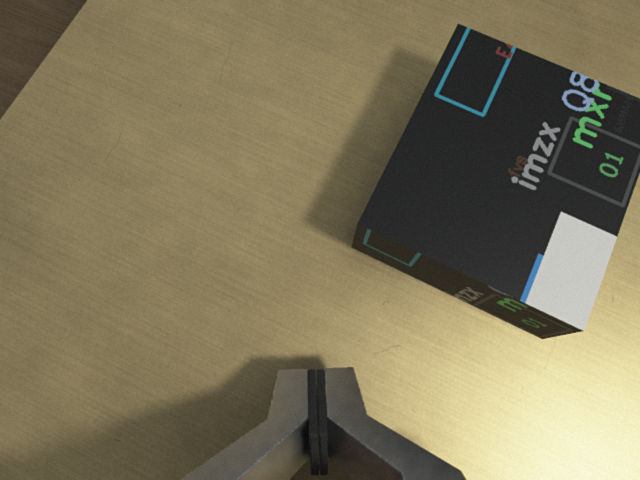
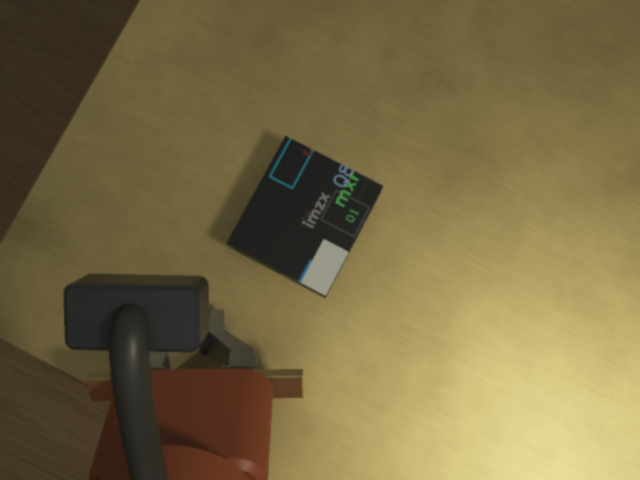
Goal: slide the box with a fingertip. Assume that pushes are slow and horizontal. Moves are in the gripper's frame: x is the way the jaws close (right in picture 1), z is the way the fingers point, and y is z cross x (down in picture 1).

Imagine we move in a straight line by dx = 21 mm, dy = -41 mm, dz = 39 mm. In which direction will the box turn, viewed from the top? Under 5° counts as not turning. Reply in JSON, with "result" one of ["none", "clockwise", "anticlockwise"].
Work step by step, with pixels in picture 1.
The push goes from (316, 388) to (378, 199).
In picture 1, it goes mostly up.
The center of mass is at (500, 180). Projected to the push's height, it's at (496, 184).
The push's line passes left of the center of mass.
Pushing up, left of the center of mass, turns it clockwise.
Answer: {"result": "clockwise"}
